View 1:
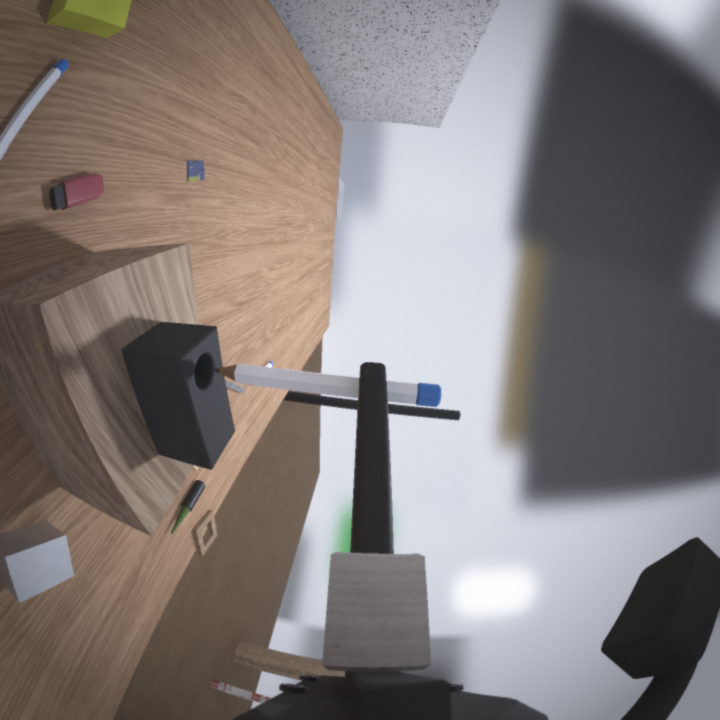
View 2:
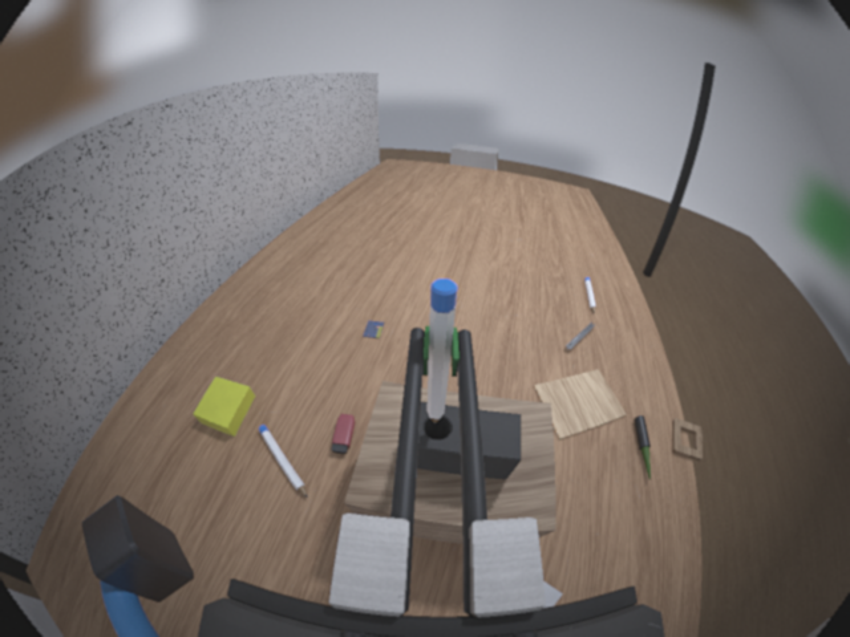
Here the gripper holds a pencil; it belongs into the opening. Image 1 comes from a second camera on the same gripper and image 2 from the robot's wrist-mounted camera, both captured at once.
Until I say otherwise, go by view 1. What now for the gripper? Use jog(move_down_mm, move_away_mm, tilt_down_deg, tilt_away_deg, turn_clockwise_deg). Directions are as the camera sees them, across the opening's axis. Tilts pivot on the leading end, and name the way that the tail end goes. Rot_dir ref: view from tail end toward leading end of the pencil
jog(1.4, 1.5, 0, 0, 0)
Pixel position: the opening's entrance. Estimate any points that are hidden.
[205, 371]
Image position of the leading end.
[214, 369]
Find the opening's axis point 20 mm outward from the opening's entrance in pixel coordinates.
[241, 376]
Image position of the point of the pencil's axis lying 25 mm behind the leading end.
[262, 376]
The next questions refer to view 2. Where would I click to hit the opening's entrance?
[437, 427]
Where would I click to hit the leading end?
[434, 422]
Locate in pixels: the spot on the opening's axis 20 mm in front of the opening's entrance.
[439, 411]
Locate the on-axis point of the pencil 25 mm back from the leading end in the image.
[436, 401]
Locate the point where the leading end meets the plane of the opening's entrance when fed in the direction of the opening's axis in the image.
[434, 427]
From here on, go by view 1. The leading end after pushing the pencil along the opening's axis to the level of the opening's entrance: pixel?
[204, 368]
